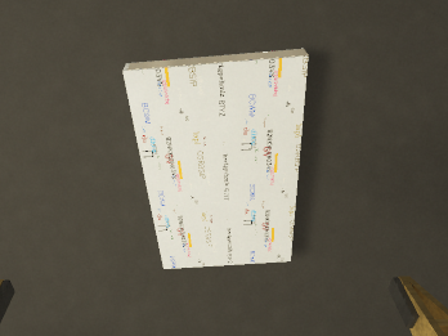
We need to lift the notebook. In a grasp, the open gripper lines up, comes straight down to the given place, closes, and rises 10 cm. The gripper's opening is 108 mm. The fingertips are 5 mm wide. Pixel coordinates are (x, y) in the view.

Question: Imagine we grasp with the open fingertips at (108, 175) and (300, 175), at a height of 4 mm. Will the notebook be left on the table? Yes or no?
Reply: No
